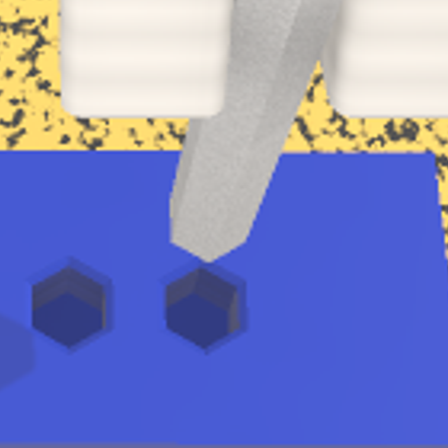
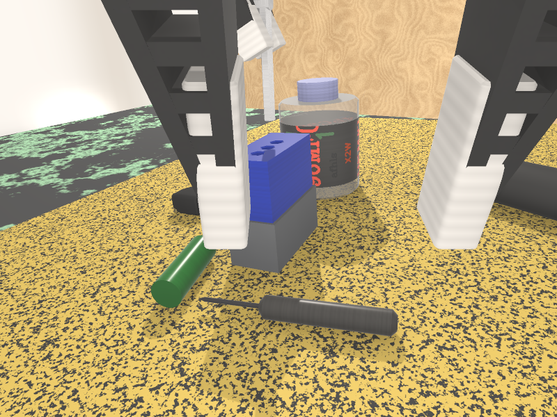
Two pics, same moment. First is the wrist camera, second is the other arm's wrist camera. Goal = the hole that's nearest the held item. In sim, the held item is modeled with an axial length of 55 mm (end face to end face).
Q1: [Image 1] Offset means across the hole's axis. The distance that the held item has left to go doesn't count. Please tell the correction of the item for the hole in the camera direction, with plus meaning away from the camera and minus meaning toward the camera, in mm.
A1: -2 mm
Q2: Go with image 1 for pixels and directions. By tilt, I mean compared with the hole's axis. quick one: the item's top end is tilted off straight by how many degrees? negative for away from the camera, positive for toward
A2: +2°
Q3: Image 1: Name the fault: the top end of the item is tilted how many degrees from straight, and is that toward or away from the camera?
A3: 2 degrees toward the camera
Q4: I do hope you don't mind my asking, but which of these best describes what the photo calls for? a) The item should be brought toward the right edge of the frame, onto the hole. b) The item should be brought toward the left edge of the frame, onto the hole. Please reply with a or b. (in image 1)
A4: a
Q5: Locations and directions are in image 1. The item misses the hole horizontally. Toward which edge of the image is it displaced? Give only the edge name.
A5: left
